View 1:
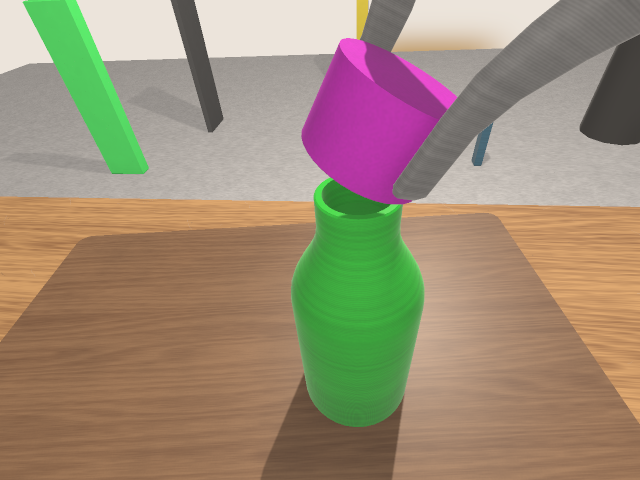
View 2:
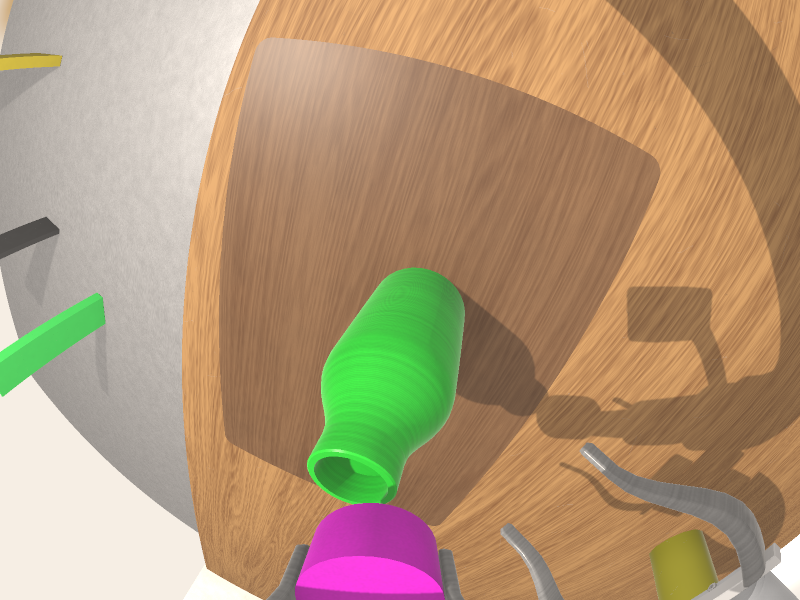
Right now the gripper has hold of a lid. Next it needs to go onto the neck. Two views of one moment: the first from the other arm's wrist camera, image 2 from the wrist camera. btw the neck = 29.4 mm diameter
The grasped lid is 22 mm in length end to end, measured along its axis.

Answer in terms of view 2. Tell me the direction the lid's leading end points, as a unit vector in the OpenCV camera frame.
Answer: [0.00, 0.00, 1.00]
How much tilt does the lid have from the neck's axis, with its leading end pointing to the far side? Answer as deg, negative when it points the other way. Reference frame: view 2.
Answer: +27
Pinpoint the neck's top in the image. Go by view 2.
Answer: (350, 481)
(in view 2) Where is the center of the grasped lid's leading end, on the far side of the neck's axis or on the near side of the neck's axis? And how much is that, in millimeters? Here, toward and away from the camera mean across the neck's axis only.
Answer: Far side, 1.5 mm
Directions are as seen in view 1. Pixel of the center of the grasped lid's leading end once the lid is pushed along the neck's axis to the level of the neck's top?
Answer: (360, 218)
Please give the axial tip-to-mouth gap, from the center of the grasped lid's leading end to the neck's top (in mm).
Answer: 19.2 mm
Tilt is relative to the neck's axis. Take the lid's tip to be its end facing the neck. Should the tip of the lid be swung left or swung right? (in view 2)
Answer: It should be swung right.
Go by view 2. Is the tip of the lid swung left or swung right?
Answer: It's swung left.
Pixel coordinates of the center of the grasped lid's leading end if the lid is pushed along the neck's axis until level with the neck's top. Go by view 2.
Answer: (390, 497)
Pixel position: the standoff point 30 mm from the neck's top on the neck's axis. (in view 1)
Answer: (359, 98)
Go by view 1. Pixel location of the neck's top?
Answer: (358, 193)
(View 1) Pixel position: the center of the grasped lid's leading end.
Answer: (362, 159)
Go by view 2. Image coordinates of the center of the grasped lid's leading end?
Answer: (374, 549)
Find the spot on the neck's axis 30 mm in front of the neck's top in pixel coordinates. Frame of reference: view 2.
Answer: (315, 564)
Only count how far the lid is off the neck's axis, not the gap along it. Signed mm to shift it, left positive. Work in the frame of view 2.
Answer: 13.5 mm
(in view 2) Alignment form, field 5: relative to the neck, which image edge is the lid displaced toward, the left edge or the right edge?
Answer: Right edge
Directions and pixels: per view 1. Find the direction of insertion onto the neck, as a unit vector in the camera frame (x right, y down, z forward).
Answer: [0.05, 0.75, 0.66]
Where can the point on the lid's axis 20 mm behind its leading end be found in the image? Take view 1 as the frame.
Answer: (405, 87)
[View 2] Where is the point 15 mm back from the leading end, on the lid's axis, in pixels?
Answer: (370, 586)
